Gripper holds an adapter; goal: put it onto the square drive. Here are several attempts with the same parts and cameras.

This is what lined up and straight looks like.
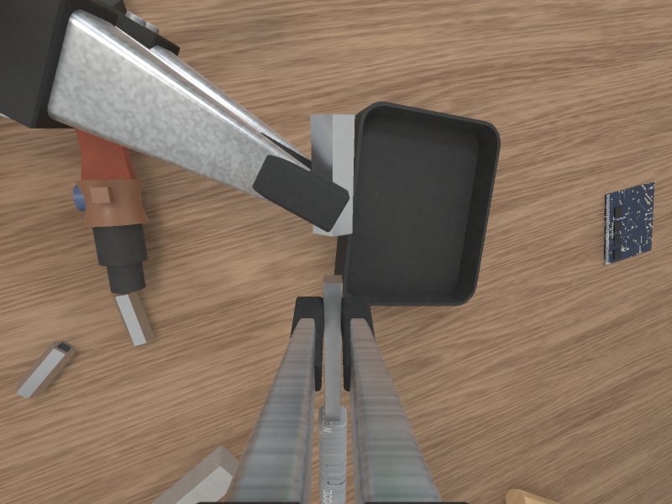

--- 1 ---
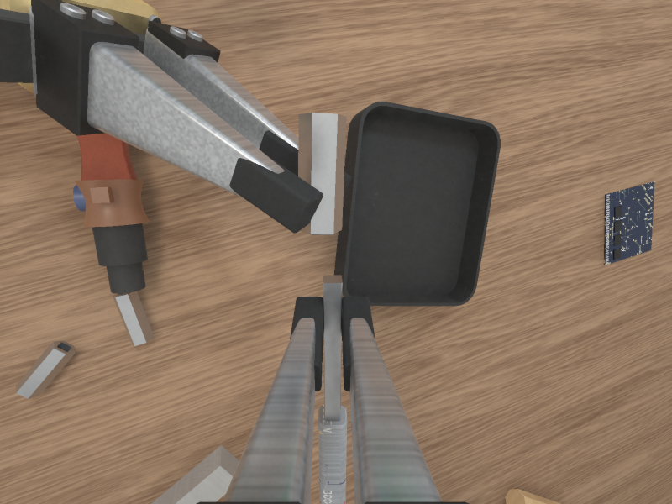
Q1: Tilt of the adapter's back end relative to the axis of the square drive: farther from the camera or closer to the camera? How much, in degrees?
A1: farther, 4 degrees
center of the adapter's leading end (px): (320, 230)

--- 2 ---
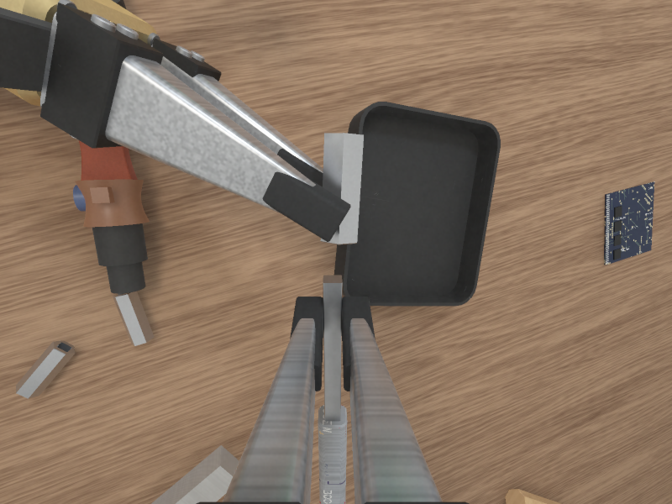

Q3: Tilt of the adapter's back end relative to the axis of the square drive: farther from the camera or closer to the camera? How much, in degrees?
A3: farther, 7 degrees
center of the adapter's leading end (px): (338, 240)

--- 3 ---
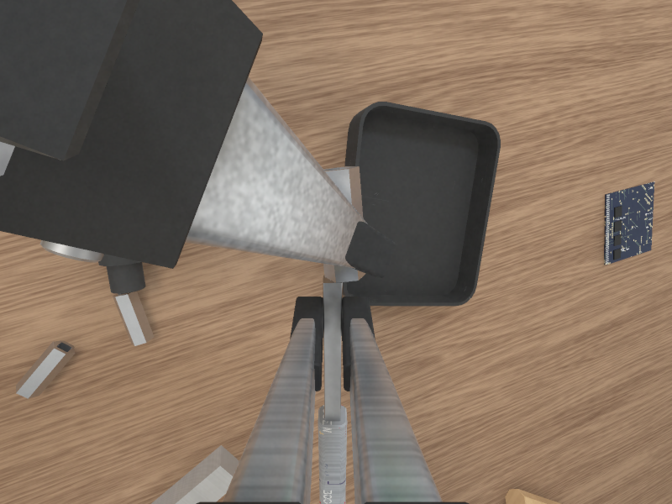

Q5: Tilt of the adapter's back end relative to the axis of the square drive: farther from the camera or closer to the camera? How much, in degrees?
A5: farther, 2 degrees
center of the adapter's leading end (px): (346, 275)

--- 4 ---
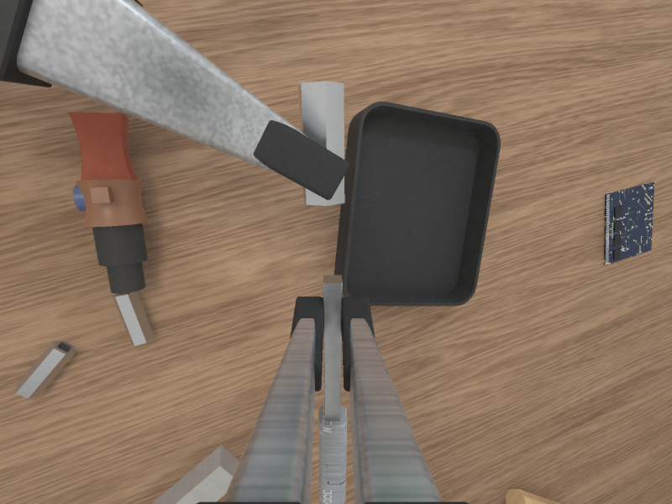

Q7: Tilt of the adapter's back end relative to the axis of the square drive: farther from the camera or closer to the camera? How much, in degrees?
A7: farther, 2 degrees
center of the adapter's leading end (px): (323, 202)

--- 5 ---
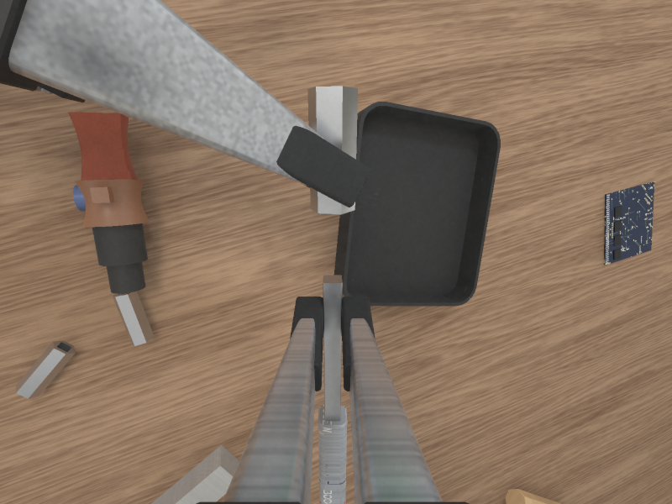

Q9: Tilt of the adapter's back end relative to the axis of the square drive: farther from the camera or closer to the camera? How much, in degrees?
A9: 0 degrees
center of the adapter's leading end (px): (332, 210)

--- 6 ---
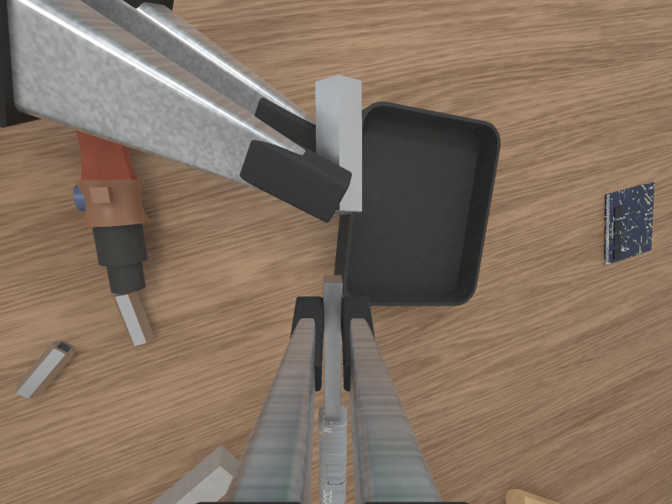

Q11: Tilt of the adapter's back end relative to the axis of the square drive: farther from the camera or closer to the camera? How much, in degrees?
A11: farther, 18 degrees
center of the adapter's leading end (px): (339, 213)

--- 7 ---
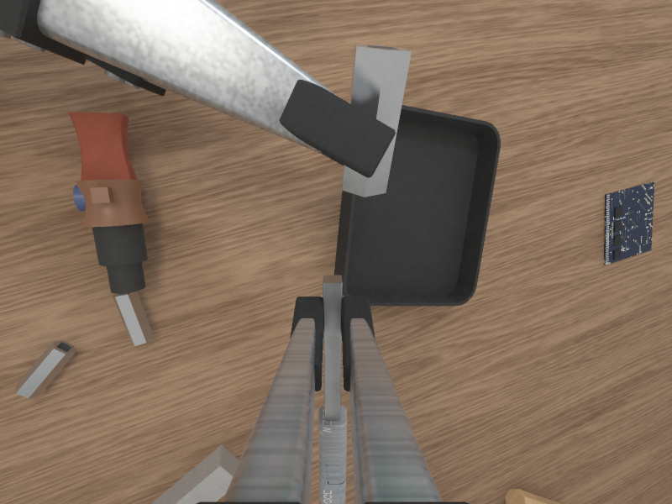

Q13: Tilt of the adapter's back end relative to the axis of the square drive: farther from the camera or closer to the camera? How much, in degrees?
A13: closer, 15 degrees
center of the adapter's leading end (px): (363, 187)
